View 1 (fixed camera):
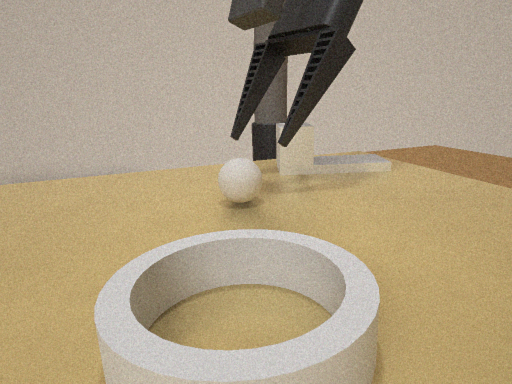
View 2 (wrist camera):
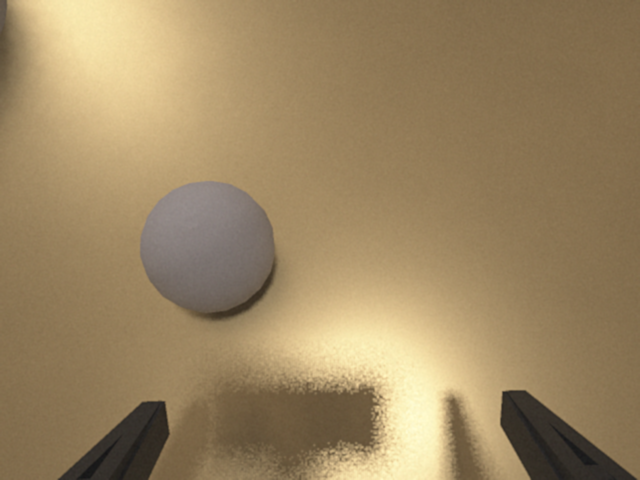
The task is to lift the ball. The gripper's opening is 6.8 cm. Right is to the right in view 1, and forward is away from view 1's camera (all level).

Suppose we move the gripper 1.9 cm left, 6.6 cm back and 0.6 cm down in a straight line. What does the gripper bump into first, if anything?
Nothing
